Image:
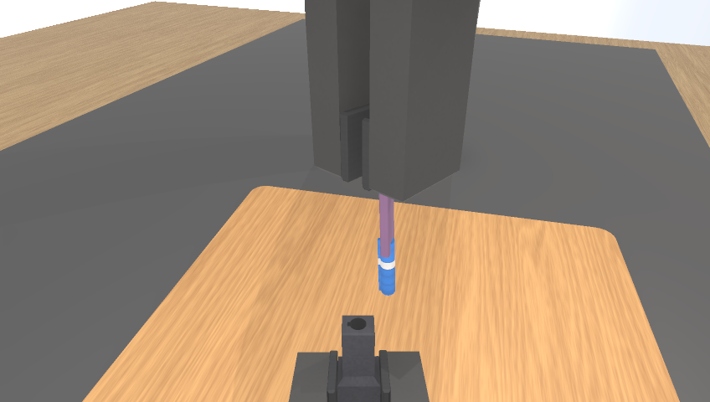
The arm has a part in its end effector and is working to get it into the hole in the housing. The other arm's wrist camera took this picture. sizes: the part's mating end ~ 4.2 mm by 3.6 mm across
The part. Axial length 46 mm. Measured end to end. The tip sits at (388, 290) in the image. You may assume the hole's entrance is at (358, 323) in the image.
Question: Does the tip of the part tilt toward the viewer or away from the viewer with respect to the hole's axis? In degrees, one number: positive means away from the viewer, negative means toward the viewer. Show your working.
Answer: Tip at (388, 290)
20 mm back along its center line: (387, 228)
If it were straight, that would be at (390, 226)
The difference has a component of 2.1 px toward the viewer
At about 2.17 px/mm, that's 2.1 / 2.17 = 1.0 mm
Its tail end leans asin(1.0 / 20) = 3° that way, so its tip points away from the viewer
Answer: 3
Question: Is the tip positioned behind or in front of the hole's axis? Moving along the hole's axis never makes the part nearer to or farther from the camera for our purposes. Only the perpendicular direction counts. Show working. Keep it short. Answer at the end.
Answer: Tip at (388, 290), hole at (358, 323)
Gap along the axis ≈ 1.5 mm
Pushed straight in, it lands at (388, 295)
Its miss has a component of 29.3 px away from the viewer
Scale that way ≈ 2.68 px/mm
Offset = 29.3 / 2.68 = 10.9 mm
Answer: behind
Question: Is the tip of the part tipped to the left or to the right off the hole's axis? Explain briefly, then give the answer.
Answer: Tip at (388, 290)
20 mm back along its center line: (387, 228)
If it were straight, that would be at (390, 226)
The difference has a component of 3.2 px to the left
At about 4.16 px/mm, that's 3.2 / 4.16 = 0.8 mm
Its tail end leans asin(0.8 / 20) = 2° that way, so its tip points to the right
Answer: right
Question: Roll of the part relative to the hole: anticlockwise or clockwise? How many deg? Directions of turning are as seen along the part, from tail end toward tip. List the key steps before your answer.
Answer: Across its tip, its midline runs from (380, 289) to (395, 292)
Matched to the hole, that would run from (380, 291) to (396, 290)
So it's rolled about 18° clockwise
Answer: 18° clockwise
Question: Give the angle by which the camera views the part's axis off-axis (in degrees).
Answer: 47
